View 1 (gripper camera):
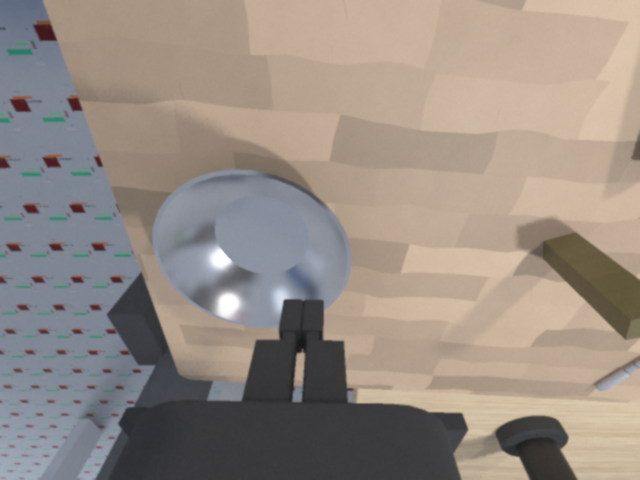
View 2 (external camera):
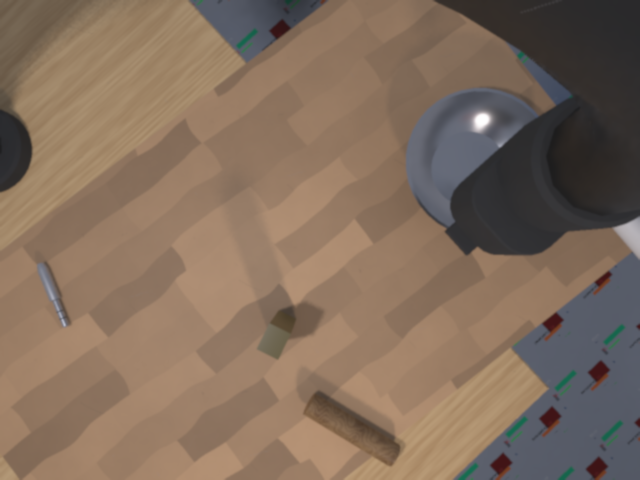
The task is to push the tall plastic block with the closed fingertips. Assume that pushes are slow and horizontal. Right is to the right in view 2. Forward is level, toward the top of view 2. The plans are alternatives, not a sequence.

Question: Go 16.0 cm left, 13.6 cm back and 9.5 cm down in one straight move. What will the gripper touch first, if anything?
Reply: The tall plastic block

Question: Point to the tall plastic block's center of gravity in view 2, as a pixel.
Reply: [278, 332]

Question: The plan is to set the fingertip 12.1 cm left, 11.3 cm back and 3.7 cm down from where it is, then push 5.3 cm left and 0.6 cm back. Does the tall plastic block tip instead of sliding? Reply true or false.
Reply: true
